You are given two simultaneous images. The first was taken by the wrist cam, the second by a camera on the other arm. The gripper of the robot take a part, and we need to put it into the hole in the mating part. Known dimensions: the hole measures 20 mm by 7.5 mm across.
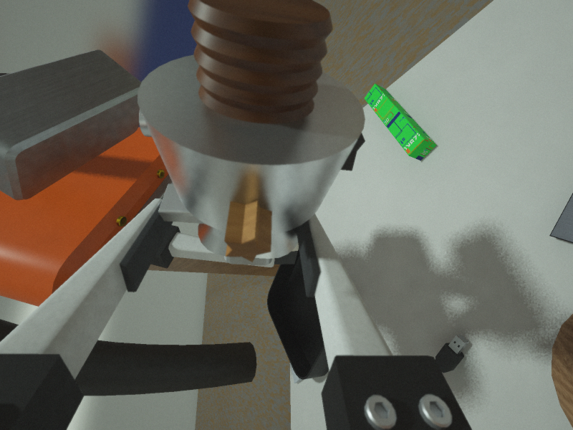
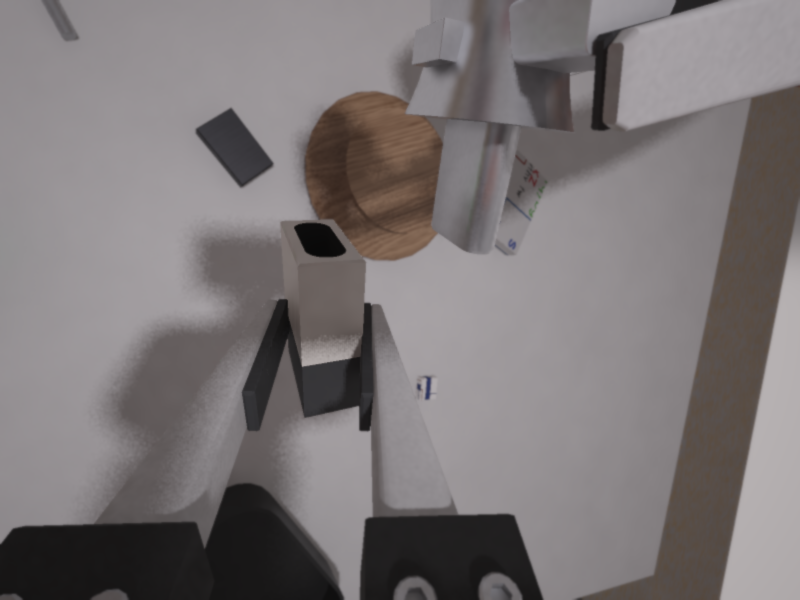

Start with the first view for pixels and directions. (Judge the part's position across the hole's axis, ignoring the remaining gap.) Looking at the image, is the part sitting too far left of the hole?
Yes
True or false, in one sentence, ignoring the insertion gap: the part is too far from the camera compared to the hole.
False, it is not too far from the camera.
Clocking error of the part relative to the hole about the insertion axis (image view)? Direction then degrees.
CW 3.0 deg
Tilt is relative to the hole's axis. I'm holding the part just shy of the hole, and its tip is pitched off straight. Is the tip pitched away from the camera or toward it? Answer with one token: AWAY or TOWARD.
AWAY
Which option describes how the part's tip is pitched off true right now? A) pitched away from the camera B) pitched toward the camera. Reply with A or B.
A
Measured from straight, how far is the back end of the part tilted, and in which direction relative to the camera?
1.9°, toward the camera
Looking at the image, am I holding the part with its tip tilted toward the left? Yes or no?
Yes
